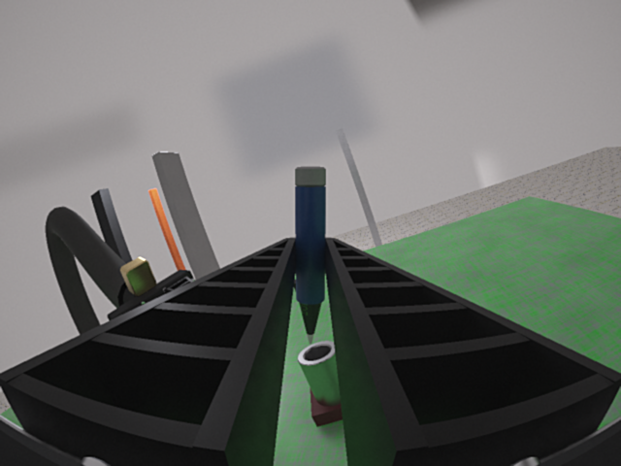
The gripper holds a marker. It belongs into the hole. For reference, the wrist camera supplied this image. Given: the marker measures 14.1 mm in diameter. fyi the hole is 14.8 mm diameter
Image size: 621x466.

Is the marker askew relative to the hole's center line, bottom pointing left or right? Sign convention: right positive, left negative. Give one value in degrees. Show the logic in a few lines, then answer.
Bottom at (310, 343)
50 mm back along its center line: (310, 251)
If it were straight, that would be at (275, 255)
The difference has a component of 33.8 px right
At about 2.11 px/mm, that's 33.8 / 2.11 = 16.0 mm
Its upper end leans asin(16.0 / 50) = 19° that way, so its bottom points left
=> -19

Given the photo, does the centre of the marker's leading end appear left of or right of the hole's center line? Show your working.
Bottom at (310, 343), hole at (317, 352)
Gap along the axis ≈ 6.2 mm
Pushed straight in, it lands at (314, 352)
Its miss has a component of 2.9 px left
Scale that way ≈ 1.89 px/mm
Offset = 2.9 / 1.89 = 1.5 mm
=> left

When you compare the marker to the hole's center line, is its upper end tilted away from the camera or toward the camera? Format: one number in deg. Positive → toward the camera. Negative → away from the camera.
7
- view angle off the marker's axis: 58°
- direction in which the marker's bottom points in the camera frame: [0.00, 0.98, 0.19]
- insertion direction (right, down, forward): [0.34, 0.93, 0.13]
